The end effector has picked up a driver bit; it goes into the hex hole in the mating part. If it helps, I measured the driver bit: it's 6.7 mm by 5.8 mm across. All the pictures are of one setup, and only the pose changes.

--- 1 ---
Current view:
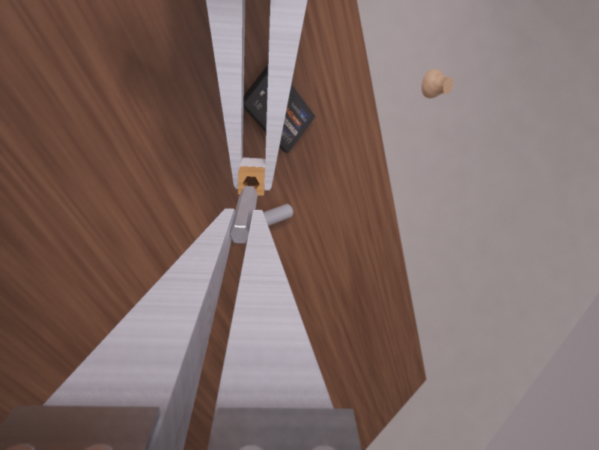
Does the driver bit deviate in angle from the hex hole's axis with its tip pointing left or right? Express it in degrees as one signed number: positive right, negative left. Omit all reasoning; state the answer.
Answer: 0
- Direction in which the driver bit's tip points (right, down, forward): [-0.05, -0.39, 0.92]

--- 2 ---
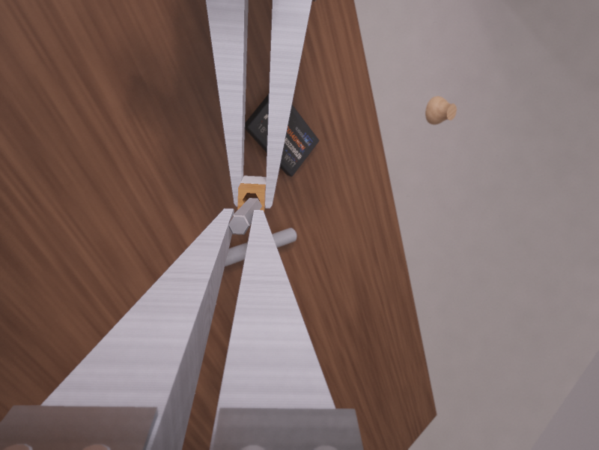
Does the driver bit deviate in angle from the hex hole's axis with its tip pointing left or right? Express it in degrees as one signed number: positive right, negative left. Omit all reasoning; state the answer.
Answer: 4
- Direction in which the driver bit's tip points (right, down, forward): [0.00, -0.19, 0.98]

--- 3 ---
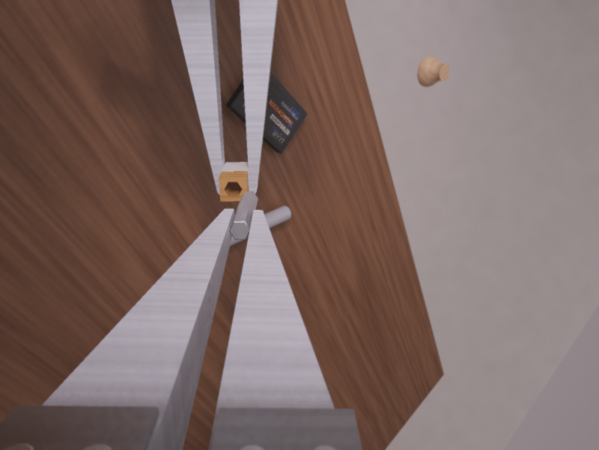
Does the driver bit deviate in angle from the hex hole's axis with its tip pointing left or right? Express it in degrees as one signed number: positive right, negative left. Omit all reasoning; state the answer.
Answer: 2
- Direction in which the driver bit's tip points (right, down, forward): [-0.05, -0.30, 0.95]

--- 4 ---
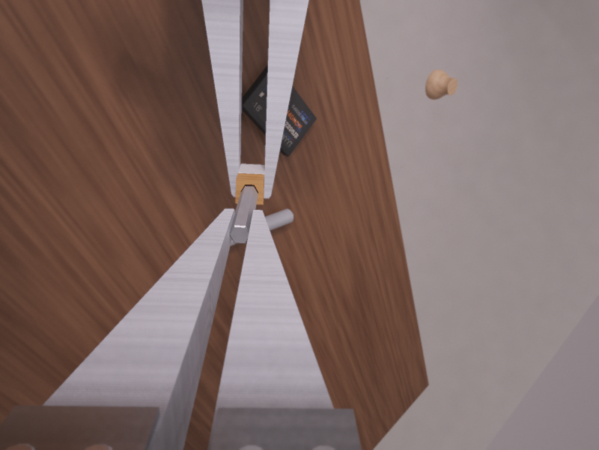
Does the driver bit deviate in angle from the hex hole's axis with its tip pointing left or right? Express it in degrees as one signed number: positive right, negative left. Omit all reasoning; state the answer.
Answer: 0
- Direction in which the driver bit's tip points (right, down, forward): [-0.04, -0.38, 0.92]
